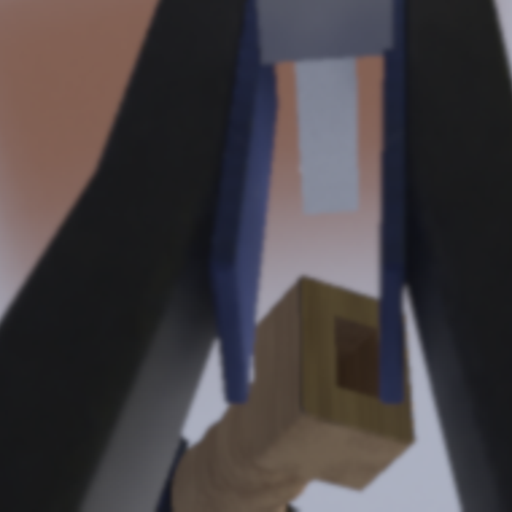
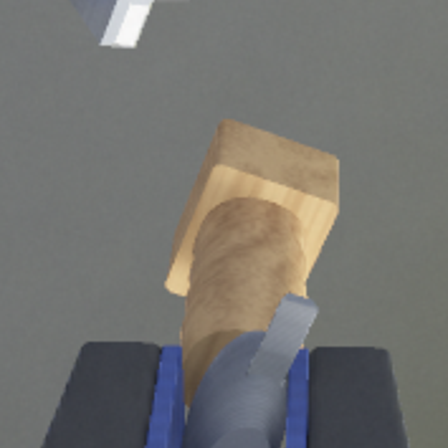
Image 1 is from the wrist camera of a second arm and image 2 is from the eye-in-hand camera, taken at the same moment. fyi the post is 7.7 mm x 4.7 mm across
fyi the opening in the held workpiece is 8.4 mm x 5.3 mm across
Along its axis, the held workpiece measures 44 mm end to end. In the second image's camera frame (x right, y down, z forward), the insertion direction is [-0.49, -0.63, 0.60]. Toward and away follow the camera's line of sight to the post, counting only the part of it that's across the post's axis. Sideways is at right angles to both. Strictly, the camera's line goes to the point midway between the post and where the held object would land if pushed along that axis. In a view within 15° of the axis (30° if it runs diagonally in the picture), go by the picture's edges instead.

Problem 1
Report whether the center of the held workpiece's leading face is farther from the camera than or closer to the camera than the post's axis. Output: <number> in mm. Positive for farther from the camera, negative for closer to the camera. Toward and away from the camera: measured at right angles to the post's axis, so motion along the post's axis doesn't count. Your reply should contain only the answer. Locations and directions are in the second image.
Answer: 3.4

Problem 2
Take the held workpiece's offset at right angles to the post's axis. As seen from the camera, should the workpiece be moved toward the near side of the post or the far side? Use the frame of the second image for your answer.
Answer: near

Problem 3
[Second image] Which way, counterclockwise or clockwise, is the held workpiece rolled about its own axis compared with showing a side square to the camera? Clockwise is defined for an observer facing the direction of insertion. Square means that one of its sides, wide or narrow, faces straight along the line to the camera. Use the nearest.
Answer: clockwise

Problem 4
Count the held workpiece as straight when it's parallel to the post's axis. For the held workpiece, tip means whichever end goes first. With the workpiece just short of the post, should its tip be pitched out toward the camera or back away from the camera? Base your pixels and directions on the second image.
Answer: Out toward the camera

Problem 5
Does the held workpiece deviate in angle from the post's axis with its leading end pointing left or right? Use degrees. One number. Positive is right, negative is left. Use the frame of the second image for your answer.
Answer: 20

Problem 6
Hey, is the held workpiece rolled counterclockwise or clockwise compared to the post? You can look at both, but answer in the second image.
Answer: counterclockwise

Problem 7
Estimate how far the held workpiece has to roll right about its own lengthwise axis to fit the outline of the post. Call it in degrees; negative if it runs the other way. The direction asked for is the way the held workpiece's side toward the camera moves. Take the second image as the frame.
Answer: 2
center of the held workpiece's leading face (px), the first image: (357, 356)
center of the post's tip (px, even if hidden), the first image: (328, 185)
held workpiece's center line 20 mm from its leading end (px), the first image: (263, 450)
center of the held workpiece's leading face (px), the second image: (255, 197)
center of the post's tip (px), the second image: (131, 24)
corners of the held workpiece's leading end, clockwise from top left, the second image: (222, 114), (340, 156), (285, 274), (172, 237)
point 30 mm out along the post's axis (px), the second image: (241, 175)
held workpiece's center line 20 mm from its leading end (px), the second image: (245, 304)
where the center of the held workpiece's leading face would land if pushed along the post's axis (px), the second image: (142, 43)
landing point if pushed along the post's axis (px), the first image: (353, 162)

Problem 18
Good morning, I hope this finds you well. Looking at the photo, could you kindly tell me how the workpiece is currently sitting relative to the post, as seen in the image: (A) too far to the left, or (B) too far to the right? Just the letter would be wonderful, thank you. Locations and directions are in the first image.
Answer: B

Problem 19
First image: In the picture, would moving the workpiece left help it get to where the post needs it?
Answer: Yes
